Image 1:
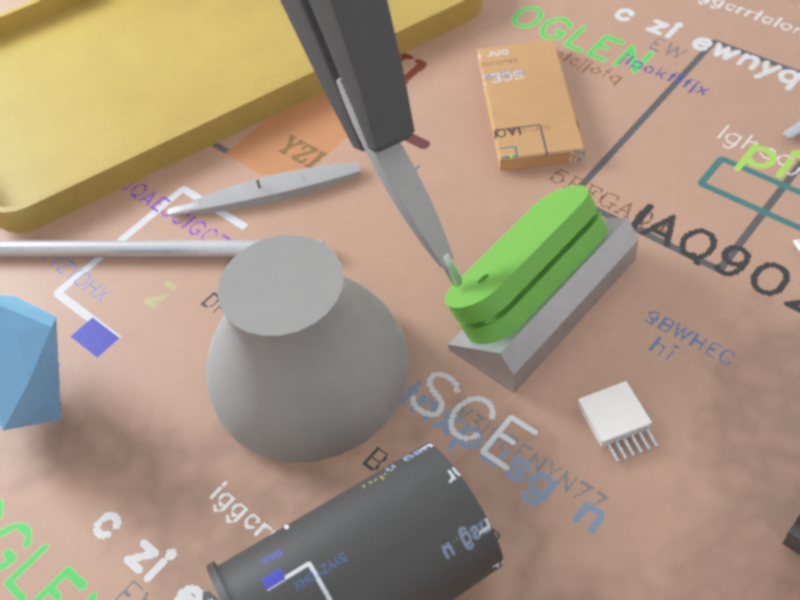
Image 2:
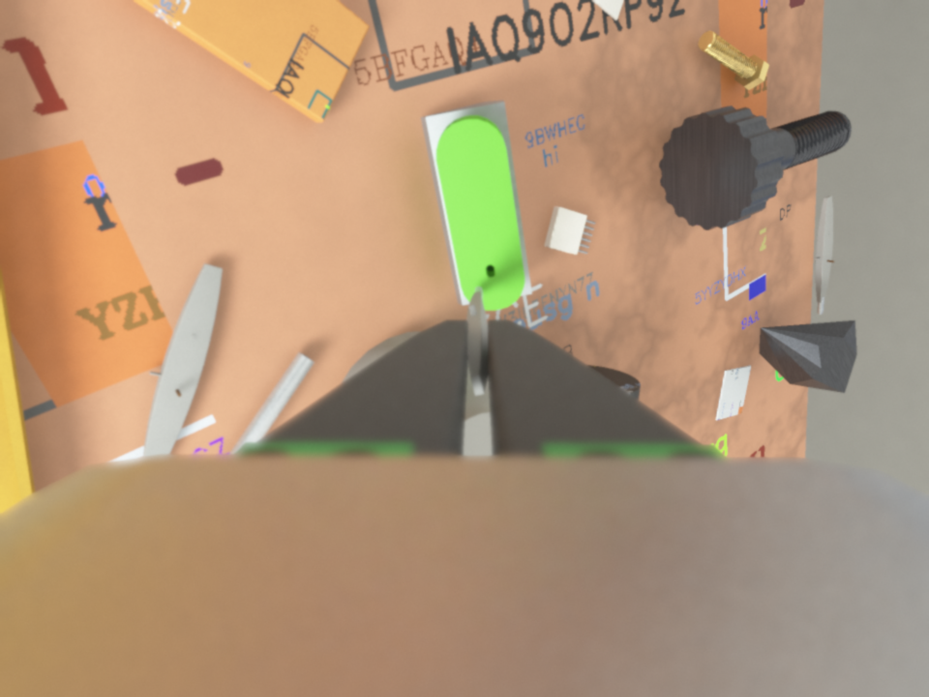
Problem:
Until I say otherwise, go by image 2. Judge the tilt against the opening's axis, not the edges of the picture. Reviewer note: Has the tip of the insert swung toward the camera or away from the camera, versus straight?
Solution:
The tip has swung 3° away from the camera.
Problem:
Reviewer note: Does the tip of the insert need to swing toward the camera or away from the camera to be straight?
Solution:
The tip needs to swing 3° toward the camera.
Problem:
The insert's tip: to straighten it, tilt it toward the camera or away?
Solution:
Toward, by 3°.
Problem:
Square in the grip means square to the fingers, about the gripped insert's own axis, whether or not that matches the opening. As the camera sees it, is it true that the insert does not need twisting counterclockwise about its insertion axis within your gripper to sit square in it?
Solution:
Yes
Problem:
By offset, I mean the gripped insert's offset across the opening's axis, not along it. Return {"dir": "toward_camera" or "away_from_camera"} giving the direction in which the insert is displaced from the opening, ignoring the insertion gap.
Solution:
{"dir": "away_from_camera"}
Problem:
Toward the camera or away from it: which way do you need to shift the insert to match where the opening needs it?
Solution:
Toward
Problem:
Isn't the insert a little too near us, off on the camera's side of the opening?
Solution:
No
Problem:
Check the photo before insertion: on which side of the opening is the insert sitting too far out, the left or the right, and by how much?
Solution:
The left, 4.2 mm
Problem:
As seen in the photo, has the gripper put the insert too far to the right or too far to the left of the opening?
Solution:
It has put it too far to the left.
